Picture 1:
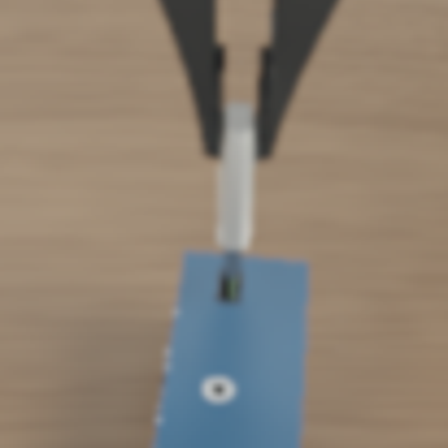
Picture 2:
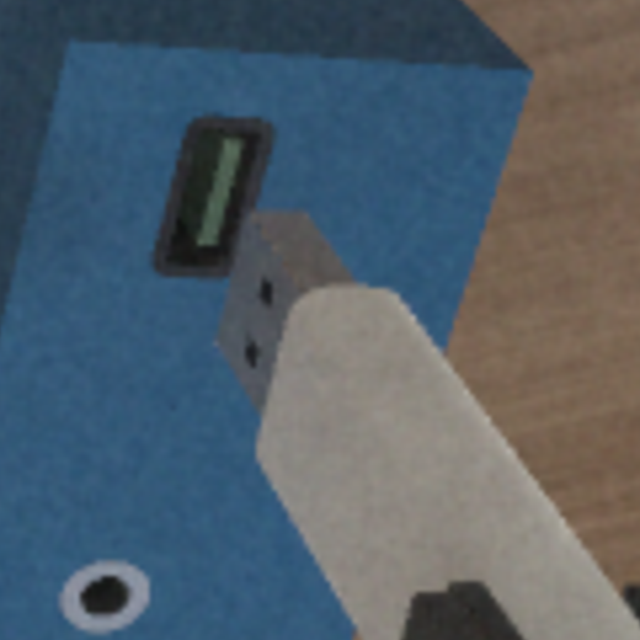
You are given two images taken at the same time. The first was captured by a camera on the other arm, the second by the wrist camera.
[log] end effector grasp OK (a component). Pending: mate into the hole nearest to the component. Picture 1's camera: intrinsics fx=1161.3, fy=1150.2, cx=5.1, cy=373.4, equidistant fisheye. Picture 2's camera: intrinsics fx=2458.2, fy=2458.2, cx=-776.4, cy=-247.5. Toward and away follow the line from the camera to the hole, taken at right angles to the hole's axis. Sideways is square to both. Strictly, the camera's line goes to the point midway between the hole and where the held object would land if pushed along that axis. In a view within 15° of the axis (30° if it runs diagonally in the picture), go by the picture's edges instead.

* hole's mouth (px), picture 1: [230, 285]
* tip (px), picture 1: [231, 262]
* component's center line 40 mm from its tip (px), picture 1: [237, 147]
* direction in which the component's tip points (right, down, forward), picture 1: [0.10, 0.65, 0.75]
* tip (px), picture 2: [259, 276]
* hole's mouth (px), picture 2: [212, 198]
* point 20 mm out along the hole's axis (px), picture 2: [322, 354]
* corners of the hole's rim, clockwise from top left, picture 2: [200, 127], [262, 131], [224, 267], [164, 263]
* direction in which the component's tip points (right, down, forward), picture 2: [0.00, -0.39, 0.92]
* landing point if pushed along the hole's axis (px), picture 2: [210, 207]
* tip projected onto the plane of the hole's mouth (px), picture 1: [230, 287]
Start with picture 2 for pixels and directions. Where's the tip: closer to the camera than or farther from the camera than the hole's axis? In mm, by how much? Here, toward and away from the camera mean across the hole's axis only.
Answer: farther, 1 mm
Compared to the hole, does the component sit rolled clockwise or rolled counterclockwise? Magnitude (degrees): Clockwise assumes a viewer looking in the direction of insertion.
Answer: counterclockwise, 3°
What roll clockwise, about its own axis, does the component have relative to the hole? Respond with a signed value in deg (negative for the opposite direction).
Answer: -3
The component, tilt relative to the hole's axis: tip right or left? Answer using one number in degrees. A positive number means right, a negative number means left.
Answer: 1
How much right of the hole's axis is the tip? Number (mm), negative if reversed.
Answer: 0
